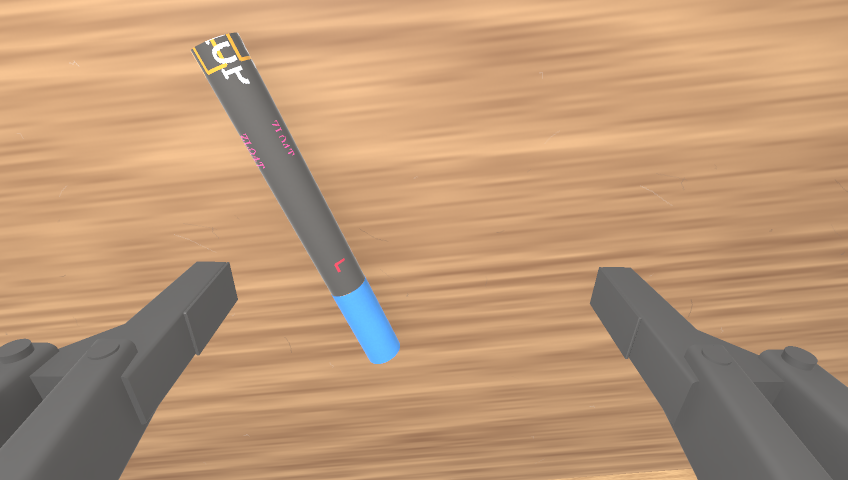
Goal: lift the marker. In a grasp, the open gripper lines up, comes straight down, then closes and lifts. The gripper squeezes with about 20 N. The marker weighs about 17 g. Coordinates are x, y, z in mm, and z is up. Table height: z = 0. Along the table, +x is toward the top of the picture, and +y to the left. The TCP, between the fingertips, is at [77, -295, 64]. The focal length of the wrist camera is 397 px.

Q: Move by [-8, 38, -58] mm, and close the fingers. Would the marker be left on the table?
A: No

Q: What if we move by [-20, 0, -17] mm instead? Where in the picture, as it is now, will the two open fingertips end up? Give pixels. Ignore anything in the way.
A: [269, 305] and [562, 308]

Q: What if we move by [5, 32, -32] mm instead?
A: [172, 216] and [463, 220]

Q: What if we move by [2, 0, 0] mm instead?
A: [232, 275] and [595, 280]

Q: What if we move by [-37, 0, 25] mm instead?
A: [224, 464] and [604, 465]

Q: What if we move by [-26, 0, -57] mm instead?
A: [303, 259] and [529, 262]

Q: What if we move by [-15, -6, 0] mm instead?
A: [268, 326] and [606, 329]

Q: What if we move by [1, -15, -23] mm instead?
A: [310, 238] and [612, 242]
